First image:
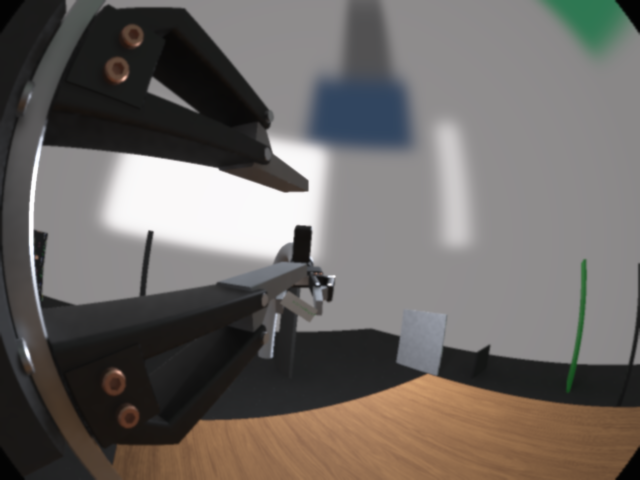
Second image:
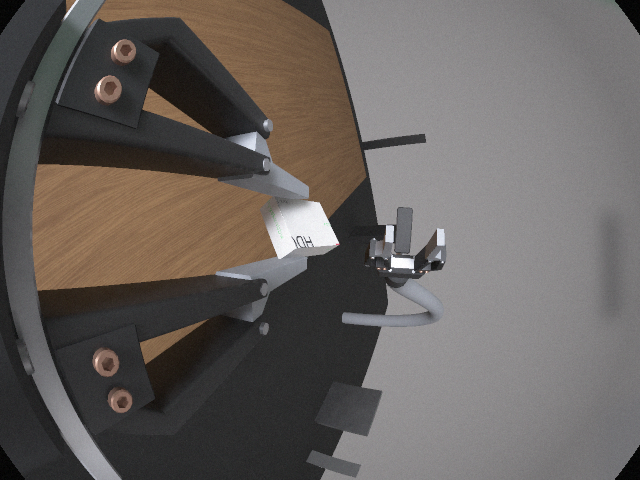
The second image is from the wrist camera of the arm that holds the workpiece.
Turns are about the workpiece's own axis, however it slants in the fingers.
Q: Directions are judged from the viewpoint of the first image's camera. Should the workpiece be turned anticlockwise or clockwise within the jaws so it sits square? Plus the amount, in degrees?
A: Anticlockwise, 31°
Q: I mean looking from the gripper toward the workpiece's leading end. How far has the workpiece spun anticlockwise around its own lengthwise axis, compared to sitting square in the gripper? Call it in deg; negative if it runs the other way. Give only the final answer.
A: 31
